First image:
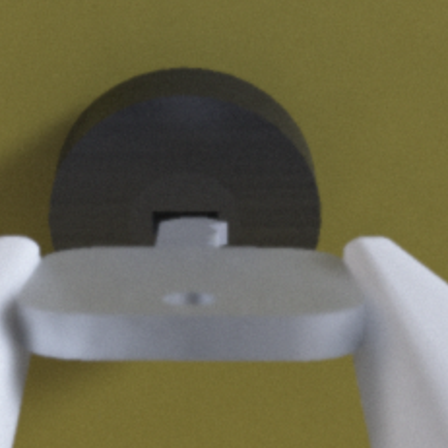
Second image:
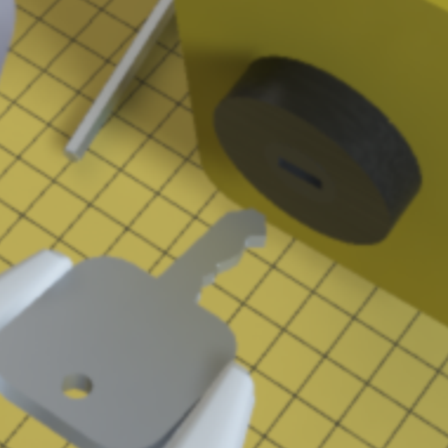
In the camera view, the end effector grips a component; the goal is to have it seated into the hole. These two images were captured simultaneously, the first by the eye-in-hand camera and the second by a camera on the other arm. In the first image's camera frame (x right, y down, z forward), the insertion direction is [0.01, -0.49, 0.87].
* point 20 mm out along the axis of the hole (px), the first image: (183, 313)
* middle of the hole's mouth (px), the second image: (300, 172)
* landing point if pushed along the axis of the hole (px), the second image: (304, 156)
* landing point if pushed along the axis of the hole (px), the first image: (194, 178)
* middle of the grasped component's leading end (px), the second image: (257, 217)
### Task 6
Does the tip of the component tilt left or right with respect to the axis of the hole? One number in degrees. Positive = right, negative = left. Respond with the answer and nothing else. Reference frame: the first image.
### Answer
0.6
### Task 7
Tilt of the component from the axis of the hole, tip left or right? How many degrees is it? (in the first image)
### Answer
right, 0.6°
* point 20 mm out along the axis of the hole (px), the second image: (221, 275)
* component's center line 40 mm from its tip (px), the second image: (79, 390)
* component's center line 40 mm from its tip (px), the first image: (190, 317)
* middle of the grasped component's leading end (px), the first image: (194, 228)
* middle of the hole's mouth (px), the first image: (184, 222)
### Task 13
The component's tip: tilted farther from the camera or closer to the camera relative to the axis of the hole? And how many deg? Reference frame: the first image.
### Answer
farther, 18.5°
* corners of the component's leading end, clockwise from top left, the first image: (184, 217), (204, 217), (203, 239), (184, 238)
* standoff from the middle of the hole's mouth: 1.2 cm
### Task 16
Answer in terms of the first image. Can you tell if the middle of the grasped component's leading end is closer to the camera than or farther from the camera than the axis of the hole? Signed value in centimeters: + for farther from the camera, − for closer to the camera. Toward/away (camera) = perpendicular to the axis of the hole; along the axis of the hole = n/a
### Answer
-0.6
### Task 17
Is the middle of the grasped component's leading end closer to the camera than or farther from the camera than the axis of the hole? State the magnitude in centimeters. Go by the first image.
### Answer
closer, 0.6 cm
